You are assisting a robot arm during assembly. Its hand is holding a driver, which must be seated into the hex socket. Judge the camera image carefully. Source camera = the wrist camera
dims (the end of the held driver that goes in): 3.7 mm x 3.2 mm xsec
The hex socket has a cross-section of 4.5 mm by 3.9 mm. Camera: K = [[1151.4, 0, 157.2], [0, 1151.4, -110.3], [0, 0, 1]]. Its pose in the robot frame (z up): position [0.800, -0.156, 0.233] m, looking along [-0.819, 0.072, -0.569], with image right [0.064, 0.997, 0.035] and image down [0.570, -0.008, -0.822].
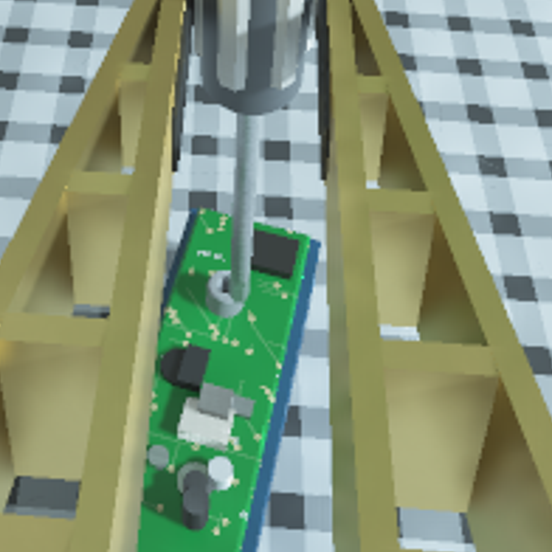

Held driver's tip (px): (238,294)
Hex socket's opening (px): (226,284)
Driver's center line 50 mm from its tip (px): (245,174)
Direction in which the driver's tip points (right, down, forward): [0.03, 0.65, 0.76]
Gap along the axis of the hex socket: 8 mm
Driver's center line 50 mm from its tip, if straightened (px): (261,111)
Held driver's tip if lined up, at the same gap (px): (229,260)
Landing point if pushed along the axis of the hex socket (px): (235,319)
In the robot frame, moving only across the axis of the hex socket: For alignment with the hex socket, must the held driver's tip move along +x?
No
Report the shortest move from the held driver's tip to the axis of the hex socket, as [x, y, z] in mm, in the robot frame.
[-8.0, -1.0, 0.0]
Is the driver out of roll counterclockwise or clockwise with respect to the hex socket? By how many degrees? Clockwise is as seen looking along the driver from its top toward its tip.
Hard to tell from this view: probably between 4 degrees counterclockwise and 47 degrees counterclockwise. I'd look again from closer, or from another side.
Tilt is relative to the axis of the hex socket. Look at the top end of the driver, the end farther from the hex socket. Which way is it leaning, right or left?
Left
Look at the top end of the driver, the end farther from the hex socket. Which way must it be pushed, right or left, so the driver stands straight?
Right
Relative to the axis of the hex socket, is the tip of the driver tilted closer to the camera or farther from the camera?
Farther
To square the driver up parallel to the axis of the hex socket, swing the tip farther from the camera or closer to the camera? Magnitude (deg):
Closer, 15 degrees
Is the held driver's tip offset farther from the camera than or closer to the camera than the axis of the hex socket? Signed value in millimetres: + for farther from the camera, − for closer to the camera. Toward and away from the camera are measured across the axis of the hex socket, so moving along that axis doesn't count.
-8
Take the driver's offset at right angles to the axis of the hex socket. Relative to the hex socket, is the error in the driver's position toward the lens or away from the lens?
Toward the lens
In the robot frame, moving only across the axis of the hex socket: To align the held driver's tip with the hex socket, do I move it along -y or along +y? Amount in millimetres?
-y, 1 mm
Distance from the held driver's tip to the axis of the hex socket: 8 mm
